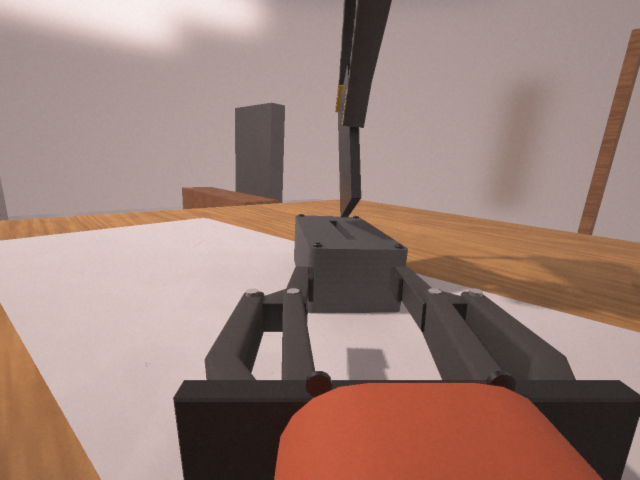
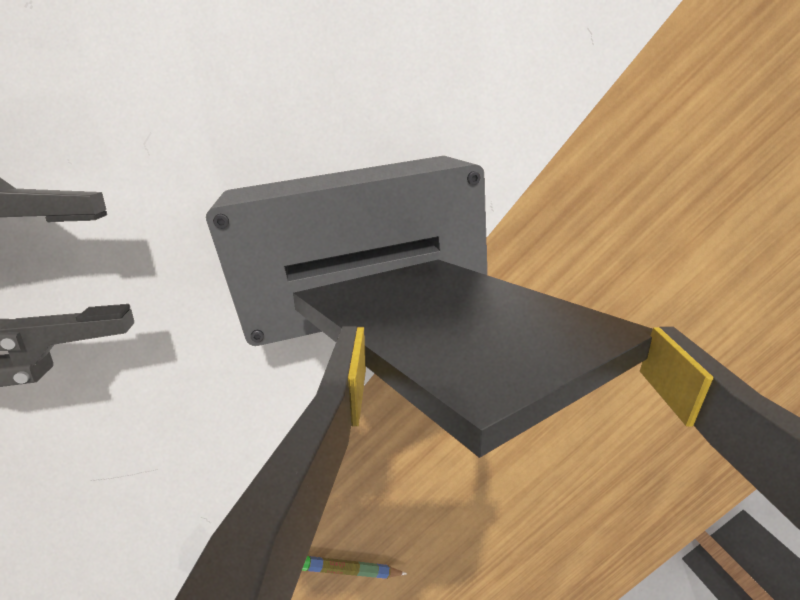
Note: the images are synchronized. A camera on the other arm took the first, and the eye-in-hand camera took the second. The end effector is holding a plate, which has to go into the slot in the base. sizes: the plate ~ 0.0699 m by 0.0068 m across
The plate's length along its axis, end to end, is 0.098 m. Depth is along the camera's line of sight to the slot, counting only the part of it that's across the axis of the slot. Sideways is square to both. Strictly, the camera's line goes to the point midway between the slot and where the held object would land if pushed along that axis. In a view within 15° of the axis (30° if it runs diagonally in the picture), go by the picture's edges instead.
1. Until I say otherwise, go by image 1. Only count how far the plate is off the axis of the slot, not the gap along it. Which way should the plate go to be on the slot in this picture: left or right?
left
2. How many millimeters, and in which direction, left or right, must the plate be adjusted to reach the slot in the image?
5.2 mm, left
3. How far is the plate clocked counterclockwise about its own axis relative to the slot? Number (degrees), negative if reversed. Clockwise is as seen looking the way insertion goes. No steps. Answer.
-7
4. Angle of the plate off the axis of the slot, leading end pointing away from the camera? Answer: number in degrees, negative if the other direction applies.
-20
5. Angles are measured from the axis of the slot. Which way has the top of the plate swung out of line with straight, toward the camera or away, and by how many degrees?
Away from the camera, 20°
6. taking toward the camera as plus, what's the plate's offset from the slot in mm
-1.3 mm
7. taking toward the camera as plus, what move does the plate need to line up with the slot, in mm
+1.3 mm
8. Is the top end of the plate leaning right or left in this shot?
Left.
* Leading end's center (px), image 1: (349, 209)
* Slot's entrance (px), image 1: (341, 228)
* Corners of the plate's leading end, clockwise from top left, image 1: (351, 198), (361, 198), (347, 217), (340, 217)
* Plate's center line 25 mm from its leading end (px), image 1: (348, 178)
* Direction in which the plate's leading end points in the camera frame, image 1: [0.02, 0.99, -0.11]
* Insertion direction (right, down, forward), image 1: [-0.06, 0.97, 0.25]
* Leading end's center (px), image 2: (373, 281)
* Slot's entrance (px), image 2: (365, 258)
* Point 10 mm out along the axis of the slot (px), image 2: (369, 265)
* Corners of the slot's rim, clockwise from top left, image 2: (284, 266), (438, 236), (440, 251), (287, 281)
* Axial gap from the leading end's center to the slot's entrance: 15.7 mm
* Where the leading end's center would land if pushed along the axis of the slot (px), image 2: (367, 269)
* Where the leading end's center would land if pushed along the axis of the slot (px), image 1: (347, 228)
